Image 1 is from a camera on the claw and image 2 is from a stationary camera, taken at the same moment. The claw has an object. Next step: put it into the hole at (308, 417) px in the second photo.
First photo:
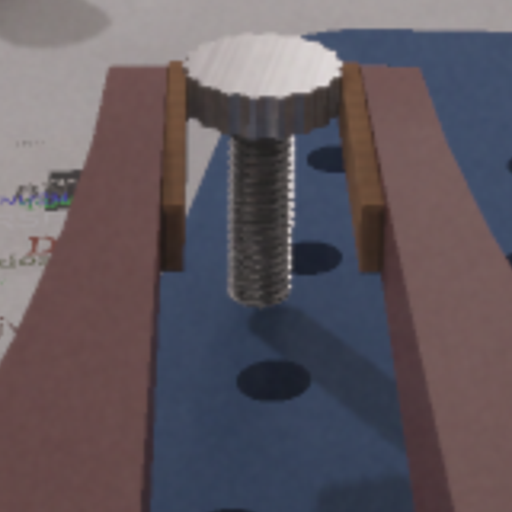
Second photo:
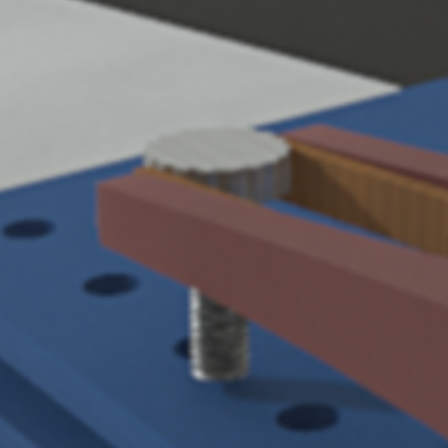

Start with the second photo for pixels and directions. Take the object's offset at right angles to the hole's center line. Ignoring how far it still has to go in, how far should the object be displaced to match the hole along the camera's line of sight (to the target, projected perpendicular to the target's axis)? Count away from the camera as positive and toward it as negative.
-9.0 mm

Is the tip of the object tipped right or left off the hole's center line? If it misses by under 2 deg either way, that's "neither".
left
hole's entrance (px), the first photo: [273, 380]
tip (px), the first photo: [259, 293]
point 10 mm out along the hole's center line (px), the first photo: [268, 281]
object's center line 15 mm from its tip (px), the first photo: [261, 149]
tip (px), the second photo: [220, 371]
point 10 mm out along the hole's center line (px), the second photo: [304, 324]
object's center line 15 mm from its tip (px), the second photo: [218, 231]
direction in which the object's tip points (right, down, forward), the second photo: [0.03, 0.90, 0.44]
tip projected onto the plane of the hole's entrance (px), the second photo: [221, 385]
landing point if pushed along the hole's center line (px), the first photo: [260, 307]

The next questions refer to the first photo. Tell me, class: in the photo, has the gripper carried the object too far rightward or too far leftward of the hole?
It has carried it too far leftward.
